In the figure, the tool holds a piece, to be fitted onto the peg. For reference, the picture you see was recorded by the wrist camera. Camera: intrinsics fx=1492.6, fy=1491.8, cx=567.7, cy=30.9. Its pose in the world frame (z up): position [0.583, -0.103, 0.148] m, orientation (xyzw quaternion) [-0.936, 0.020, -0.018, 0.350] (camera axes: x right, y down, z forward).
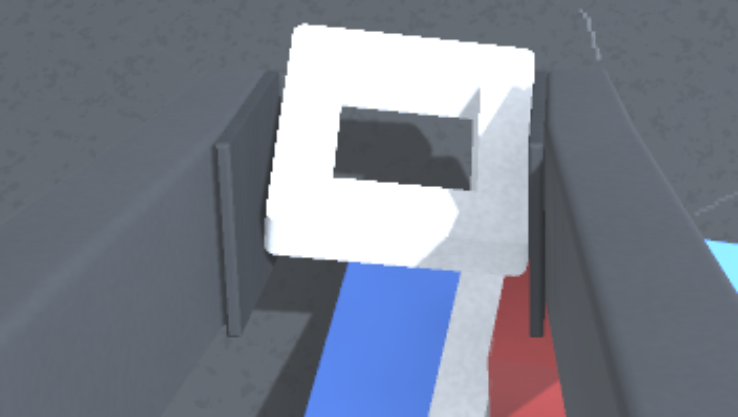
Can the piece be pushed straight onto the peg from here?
No. Tilt the piece's back end 9 degrees left and 2 degrees closer to the camera, pivoting on its lower end. Turn it 9 degrees clockwise, as seen from its back end. Move the piece 15.0 mm right and 14.8 mm closer to the camera. Then guide it straight on.
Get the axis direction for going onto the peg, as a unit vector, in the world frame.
[0.00, 0.00, -1.00]
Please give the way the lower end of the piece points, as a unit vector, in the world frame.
[-0.16, -0.04, -0.99]
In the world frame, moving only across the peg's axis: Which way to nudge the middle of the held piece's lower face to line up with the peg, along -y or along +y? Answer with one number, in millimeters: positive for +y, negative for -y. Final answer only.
-14.5
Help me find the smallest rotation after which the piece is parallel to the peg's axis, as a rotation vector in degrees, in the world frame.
[2, -9, 0]
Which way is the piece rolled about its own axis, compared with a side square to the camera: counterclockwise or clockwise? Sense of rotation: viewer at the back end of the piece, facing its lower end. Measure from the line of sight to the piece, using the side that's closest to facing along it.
counterclockwise
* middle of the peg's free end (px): [562, 310]
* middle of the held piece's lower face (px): [403, 164]
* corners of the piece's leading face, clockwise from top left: [292, 59], [526, 84], [525, 279], [262, 255]
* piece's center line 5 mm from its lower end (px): [408, 132]
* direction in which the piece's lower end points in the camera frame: [-0.18, 0.68, 0.71]
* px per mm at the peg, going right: 10.3
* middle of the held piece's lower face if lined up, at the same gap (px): [563, 284]
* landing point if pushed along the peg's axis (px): [406, 191]
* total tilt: 10 degrees
